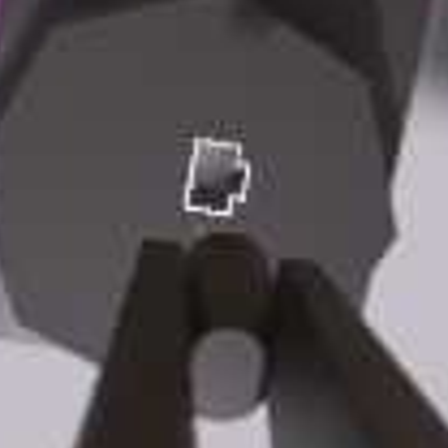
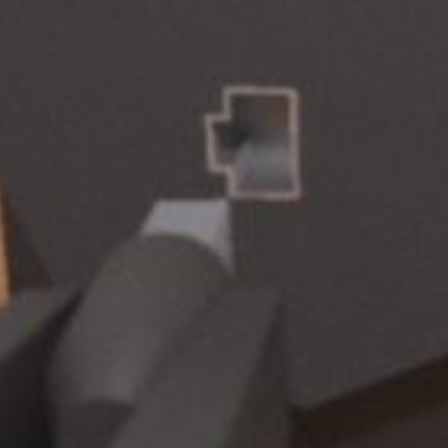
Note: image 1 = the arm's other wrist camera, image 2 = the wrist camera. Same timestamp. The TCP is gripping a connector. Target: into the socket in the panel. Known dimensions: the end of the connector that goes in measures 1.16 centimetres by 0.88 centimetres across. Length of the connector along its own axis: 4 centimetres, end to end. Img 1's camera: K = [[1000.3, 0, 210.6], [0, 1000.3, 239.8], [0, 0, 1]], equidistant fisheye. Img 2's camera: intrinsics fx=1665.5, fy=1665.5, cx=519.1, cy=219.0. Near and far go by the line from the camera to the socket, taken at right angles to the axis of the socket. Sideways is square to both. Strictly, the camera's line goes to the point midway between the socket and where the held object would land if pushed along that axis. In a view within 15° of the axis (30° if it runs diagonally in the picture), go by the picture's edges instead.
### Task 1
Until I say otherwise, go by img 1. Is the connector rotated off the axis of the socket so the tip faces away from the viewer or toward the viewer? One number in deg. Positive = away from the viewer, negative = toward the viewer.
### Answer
3
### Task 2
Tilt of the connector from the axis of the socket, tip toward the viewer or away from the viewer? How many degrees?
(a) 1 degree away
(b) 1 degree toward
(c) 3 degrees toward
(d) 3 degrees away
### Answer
d
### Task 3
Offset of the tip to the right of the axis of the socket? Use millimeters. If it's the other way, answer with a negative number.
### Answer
0
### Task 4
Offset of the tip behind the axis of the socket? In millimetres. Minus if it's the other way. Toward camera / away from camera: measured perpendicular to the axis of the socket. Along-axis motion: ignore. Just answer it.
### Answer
0
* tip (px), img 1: (219, 259)
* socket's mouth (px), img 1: (212, 177)
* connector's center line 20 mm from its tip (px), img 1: (222, 307)
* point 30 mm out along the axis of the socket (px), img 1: (218, 229)
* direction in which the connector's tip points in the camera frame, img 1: [-0.01, -0.28, 0.96]
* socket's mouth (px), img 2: (261, 143)
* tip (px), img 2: (197, 257)
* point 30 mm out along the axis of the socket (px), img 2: (218, 219)
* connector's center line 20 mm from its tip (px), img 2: (160, 345)
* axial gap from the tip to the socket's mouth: 43 mm
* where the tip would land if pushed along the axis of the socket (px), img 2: (263, 141)
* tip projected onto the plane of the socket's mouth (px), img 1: (211, 178)
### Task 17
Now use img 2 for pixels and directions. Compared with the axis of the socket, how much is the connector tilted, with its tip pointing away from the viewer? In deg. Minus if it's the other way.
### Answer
-1
